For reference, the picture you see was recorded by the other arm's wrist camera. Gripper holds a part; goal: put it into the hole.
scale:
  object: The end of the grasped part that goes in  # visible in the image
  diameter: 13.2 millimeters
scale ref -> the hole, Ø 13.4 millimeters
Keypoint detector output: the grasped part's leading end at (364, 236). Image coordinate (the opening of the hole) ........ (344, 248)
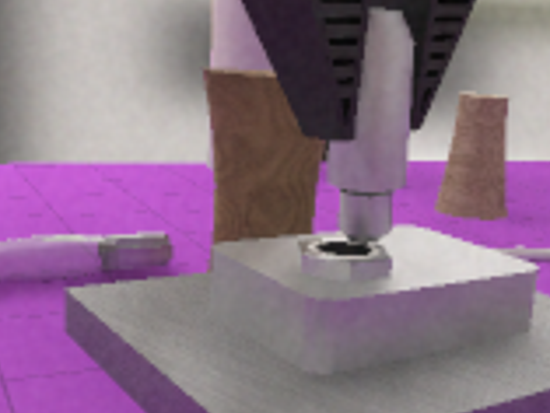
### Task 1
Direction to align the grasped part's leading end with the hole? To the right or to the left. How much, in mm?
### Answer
4.6 mm left
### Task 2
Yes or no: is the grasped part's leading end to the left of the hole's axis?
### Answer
no
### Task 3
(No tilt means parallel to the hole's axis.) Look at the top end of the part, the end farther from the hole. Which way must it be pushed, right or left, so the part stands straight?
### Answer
Right
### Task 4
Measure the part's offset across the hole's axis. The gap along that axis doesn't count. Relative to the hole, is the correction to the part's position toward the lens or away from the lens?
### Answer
Toward the lens
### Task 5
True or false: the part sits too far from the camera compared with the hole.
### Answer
True
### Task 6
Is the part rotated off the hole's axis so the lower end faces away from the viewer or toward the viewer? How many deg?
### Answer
5 degrees away
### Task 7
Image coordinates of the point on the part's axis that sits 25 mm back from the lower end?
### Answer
(368, 137)
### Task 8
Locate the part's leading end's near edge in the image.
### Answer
(364, 242)
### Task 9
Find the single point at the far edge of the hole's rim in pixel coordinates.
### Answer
(345, 242)
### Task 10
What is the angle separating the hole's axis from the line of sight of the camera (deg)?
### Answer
76
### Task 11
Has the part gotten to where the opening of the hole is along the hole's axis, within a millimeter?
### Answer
yes
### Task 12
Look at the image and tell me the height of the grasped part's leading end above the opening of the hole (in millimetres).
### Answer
0.6
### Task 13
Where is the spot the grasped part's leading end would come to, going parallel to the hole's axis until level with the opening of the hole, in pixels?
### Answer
(364, 238)
